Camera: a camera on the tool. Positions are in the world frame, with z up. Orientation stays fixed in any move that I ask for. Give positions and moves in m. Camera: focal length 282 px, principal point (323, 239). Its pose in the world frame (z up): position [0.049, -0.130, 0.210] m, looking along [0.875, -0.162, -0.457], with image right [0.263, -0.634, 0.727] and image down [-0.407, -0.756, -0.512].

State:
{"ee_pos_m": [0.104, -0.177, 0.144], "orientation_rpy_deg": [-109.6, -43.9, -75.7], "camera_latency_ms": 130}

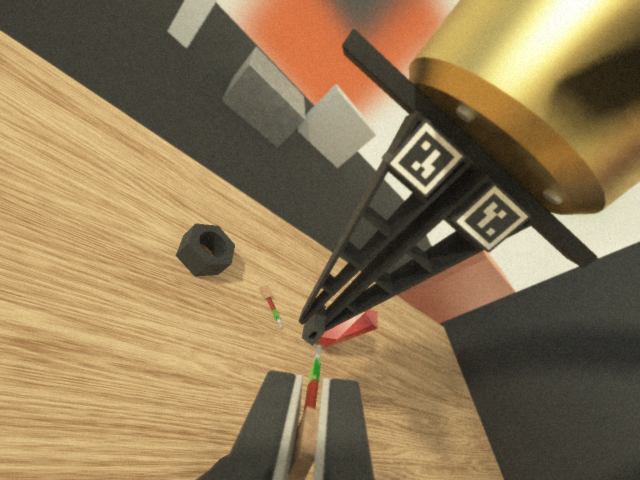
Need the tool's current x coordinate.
0.104

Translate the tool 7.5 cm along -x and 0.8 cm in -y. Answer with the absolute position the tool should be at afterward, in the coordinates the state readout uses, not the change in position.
[0.029, -0.185, 0.144]

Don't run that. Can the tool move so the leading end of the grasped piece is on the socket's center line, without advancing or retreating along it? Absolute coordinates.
[0.104, -0.174, 0.144]
